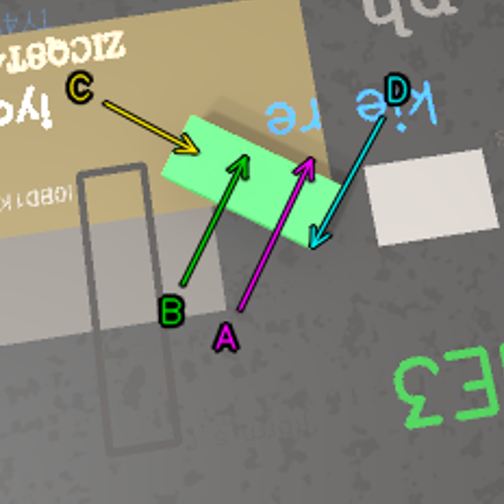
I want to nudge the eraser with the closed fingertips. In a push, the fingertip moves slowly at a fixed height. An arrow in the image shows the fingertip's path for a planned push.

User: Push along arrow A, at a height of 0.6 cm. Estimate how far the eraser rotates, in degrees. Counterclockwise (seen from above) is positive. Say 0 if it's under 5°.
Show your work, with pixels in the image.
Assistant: The push goes from [240, 309] to [310, 160].
In the image, it goes mostly up.
The center of mass is at [252, 183].
The push's line passes right of the center of mass.
Pushing up, right of the center of mass, turns it counterclockwise.
Answer: 57
